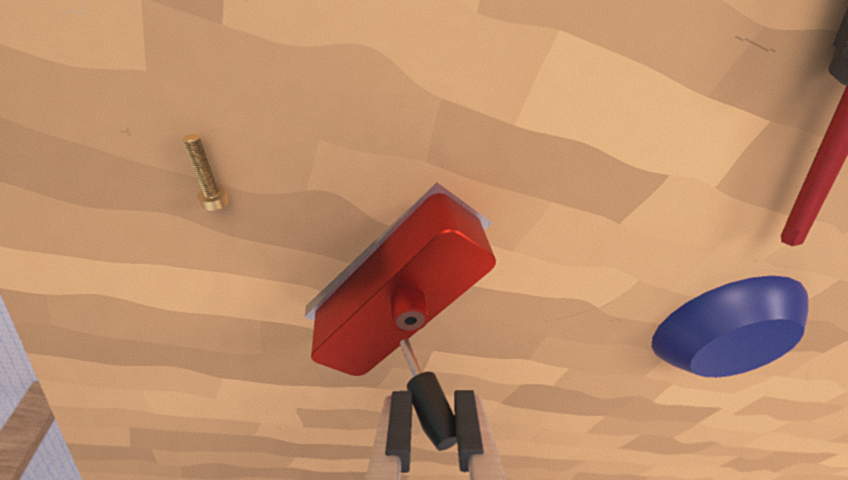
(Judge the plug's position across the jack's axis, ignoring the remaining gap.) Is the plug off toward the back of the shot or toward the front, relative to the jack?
Toward the back

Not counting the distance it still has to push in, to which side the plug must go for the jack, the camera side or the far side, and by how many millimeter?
To the camera side, 7.7 mm.

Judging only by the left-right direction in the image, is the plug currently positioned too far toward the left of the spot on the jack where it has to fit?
Yes

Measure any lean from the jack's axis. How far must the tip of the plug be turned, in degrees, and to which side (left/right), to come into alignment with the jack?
14 degrees, right
